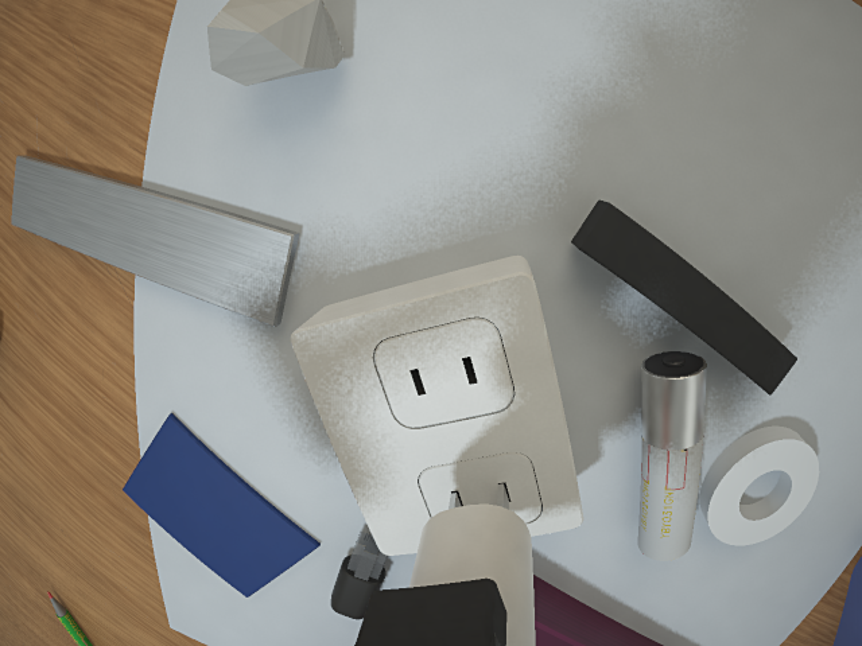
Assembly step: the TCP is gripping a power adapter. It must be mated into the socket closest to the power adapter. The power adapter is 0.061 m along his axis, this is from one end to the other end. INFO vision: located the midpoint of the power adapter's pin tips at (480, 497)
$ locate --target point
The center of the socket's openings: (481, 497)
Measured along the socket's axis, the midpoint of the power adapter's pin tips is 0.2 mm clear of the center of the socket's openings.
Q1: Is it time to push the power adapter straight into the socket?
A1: Yes. It's lined up and straight, so guide it straight in.
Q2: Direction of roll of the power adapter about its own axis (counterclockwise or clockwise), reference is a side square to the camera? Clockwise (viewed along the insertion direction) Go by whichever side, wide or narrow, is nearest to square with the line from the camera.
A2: counterclockwise
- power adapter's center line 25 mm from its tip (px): (474, 563)
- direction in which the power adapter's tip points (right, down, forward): [0.13, -0.30, 0.95]
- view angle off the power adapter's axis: 38°
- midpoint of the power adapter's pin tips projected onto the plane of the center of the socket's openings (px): (480, 496)
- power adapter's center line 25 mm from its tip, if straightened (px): (474, 563)
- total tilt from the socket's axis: 0°
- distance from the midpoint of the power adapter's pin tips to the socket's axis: 0.2 mm
